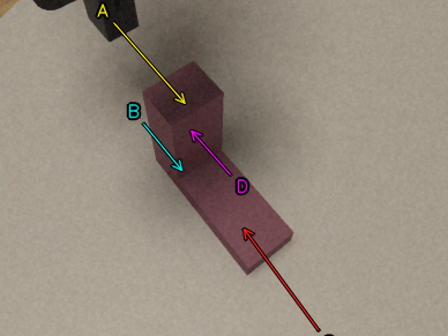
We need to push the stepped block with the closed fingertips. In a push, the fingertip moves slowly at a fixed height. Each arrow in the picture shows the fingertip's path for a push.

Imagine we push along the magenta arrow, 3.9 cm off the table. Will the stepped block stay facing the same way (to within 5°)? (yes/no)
yes
